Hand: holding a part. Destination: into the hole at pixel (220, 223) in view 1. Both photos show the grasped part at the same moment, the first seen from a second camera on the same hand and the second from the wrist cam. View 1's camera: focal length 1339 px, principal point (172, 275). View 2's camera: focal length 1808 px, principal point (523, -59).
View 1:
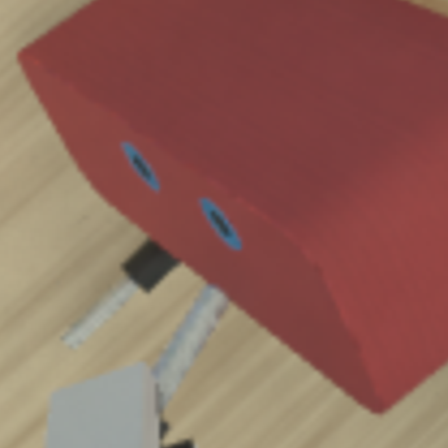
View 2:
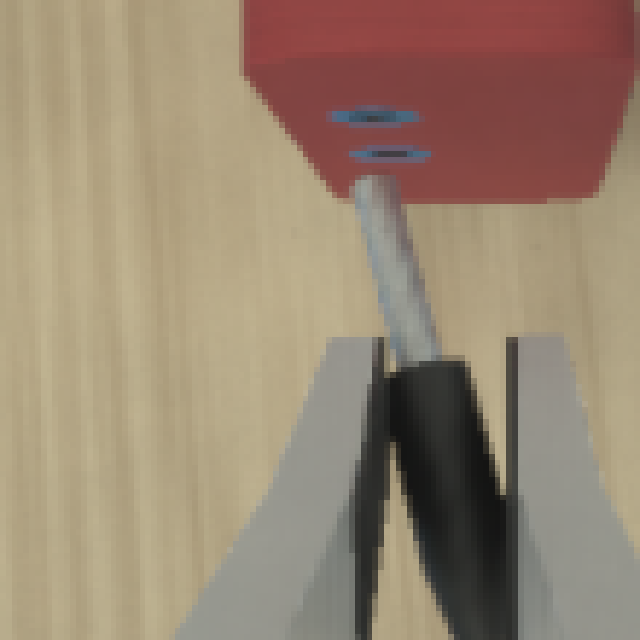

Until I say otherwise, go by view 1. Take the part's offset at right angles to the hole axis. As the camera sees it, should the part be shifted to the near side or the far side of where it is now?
the far side

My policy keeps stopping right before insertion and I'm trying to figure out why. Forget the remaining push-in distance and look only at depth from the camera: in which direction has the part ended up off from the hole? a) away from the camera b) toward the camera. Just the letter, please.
b

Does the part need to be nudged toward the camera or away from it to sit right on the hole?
Away from it

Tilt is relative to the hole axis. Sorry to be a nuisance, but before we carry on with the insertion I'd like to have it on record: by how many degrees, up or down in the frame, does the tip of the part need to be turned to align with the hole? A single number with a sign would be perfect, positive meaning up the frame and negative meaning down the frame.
-20°

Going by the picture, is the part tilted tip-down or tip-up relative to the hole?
tip-up

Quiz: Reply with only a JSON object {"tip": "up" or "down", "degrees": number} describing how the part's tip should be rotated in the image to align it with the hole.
{"tip": "down", "degrees": 20}

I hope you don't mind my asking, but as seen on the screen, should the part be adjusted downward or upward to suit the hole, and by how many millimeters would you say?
Upward, 6.8 mm

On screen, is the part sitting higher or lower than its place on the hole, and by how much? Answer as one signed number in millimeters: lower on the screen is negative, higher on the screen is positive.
-6.8 mm

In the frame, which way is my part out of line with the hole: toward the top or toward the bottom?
bottom
